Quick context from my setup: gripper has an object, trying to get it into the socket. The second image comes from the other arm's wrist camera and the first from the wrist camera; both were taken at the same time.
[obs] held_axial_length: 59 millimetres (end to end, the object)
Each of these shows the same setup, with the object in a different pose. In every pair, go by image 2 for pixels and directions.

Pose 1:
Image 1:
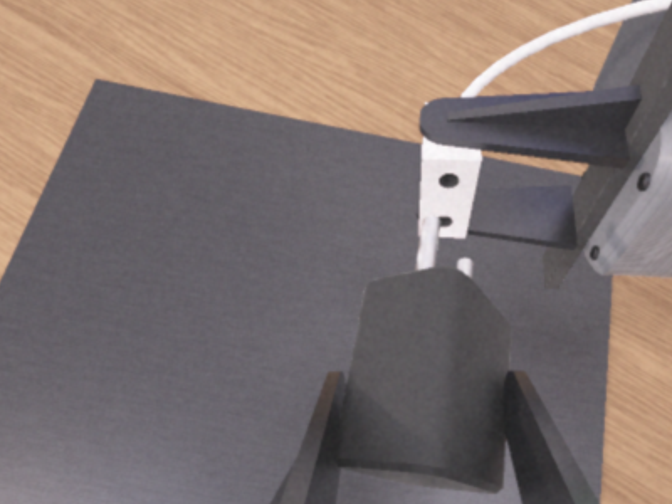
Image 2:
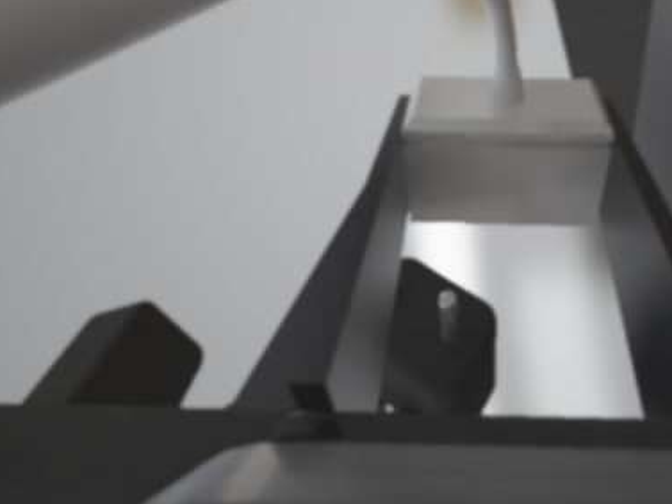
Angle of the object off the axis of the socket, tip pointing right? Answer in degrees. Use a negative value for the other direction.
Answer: -2

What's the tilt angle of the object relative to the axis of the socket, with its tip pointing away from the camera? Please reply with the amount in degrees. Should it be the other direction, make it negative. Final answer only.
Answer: -5

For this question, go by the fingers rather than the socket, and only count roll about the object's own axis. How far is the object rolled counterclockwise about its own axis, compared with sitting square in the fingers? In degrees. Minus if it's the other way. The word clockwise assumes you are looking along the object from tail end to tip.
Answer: 32
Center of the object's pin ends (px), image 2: (416, 278)
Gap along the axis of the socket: 29.4 mm

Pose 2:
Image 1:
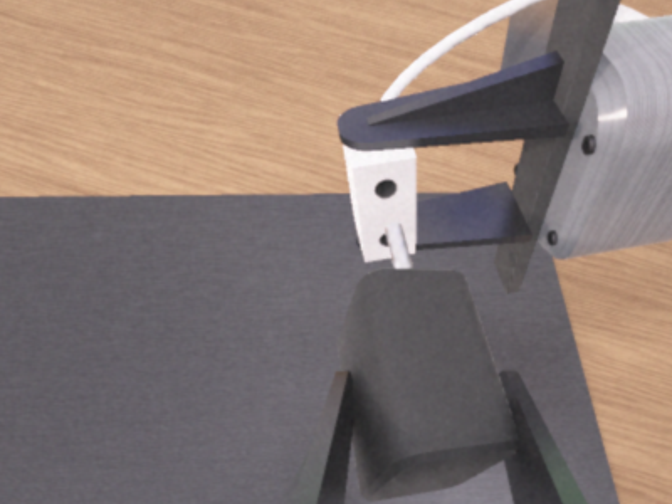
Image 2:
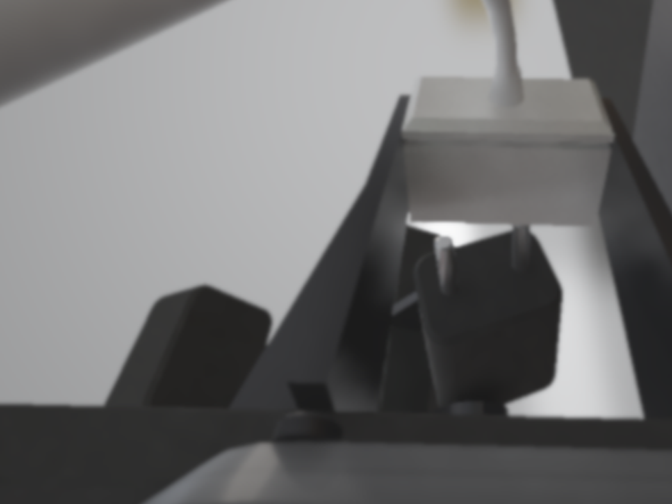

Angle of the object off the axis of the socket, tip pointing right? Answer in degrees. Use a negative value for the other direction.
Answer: -3

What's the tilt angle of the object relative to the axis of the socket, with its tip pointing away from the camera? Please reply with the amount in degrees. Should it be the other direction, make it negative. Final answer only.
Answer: -1

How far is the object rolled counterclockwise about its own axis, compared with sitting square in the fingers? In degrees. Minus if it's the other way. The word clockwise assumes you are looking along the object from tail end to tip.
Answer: -18
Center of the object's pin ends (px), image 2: (483, 230)
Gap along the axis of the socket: 16.7 mm

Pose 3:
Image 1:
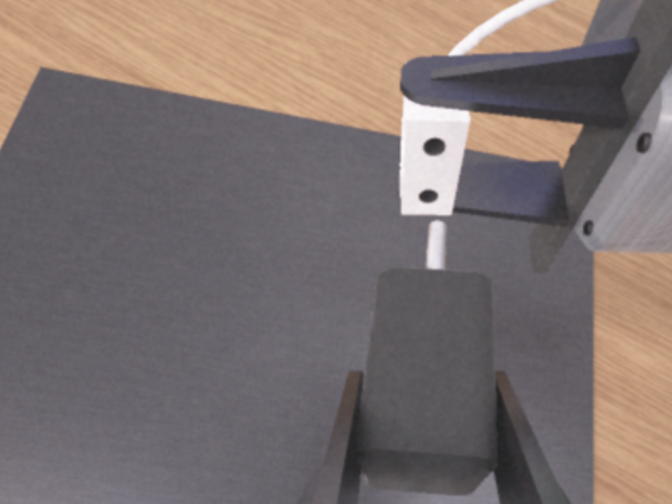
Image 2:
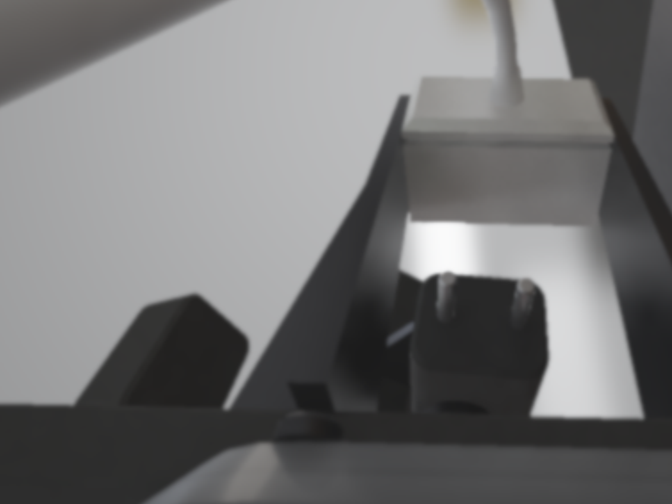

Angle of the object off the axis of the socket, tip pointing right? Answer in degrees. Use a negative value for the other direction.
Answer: 4

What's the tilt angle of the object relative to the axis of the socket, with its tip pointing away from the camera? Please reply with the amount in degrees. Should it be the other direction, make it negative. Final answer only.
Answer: -5

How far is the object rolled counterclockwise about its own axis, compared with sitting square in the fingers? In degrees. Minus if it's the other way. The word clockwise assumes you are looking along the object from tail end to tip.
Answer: 0
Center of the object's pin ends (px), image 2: (487, 281)
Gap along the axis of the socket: 29.3 mm

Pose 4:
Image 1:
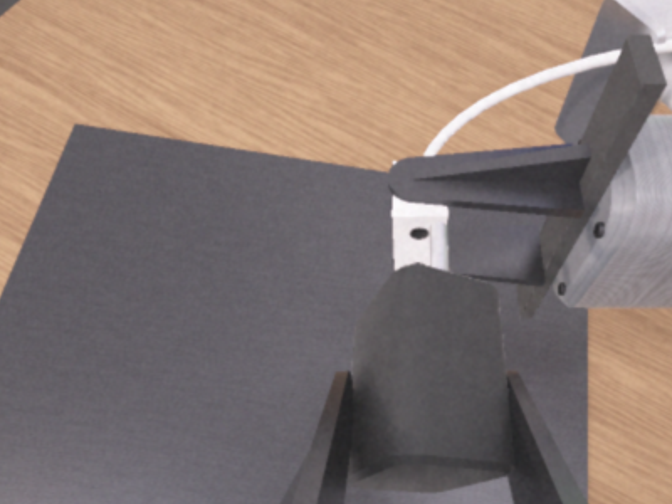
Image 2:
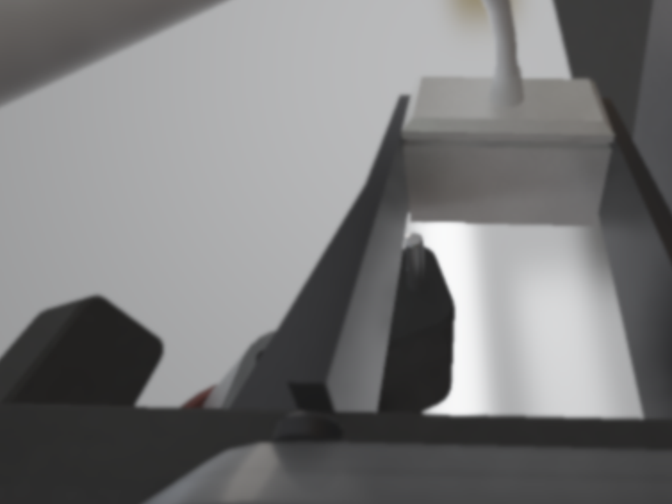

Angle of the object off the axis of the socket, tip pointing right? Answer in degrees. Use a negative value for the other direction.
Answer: 2

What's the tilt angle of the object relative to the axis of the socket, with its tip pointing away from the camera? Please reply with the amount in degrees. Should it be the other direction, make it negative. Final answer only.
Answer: -1

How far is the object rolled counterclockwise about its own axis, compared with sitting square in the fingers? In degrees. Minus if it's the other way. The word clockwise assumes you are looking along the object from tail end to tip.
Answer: -24
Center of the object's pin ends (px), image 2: (374, 250)
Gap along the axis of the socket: 19.7 mm

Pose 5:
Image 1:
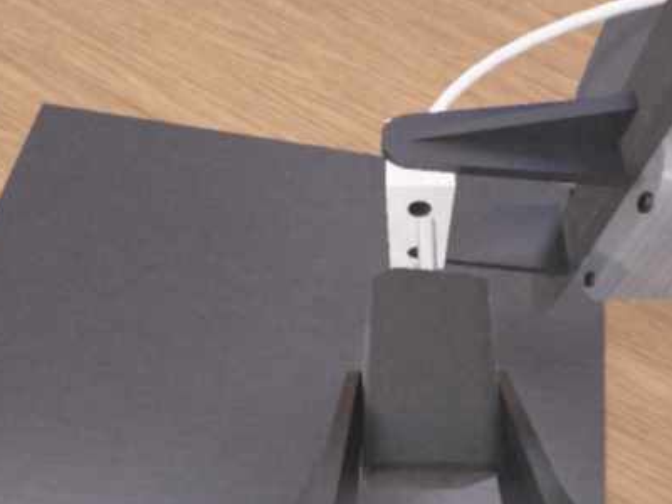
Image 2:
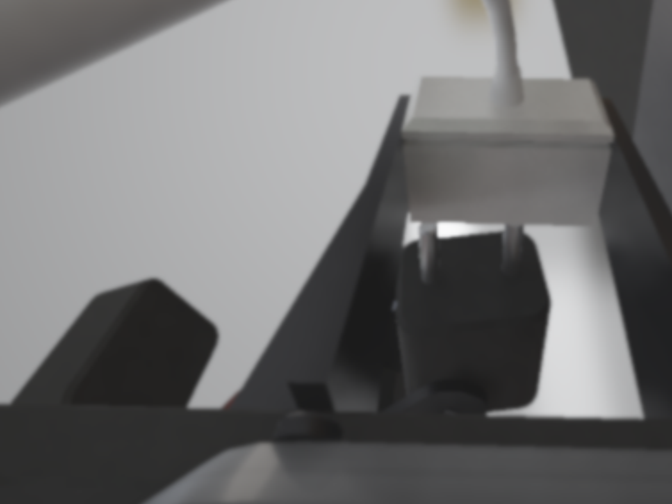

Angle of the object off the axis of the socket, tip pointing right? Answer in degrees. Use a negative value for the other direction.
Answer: 0

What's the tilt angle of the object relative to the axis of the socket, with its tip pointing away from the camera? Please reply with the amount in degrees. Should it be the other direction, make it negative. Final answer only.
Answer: 0

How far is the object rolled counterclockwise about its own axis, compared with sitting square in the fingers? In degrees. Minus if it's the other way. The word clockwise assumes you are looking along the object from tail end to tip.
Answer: -8
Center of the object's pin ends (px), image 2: (471, 221)
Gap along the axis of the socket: 8.8 mm
